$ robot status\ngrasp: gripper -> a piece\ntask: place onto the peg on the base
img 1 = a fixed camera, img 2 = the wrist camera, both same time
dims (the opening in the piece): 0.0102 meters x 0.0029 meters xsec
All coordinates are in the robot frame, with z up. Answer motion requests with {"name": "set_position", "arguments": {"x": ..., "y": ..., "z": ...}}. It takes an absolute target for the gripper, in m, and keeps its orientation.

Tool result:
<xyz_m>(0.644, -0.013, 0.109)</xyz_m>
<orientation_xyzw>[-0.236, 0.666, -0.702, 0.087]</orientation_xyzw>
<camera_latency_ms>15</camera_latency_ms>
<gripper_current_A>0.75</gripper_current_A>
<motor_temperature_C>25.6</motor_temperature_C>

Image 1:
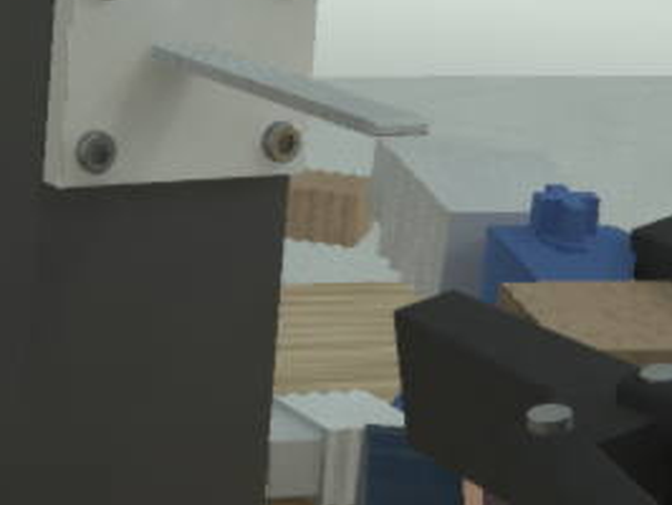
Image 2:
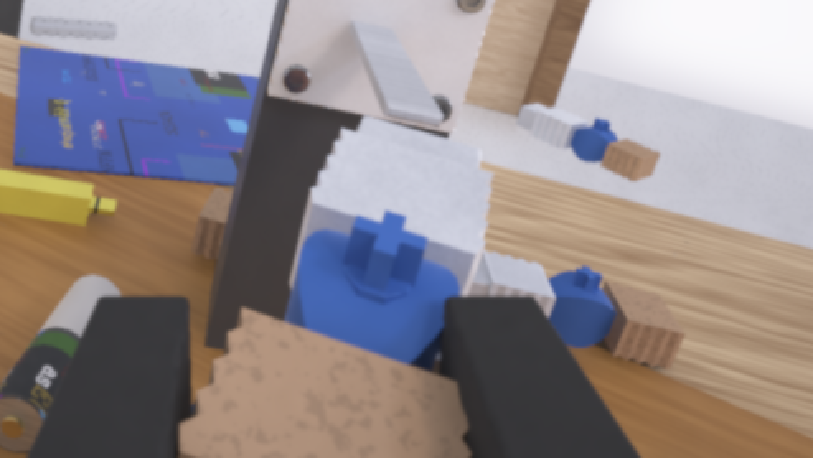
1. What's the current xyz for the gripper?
(0.644, -0.013, 0.109)
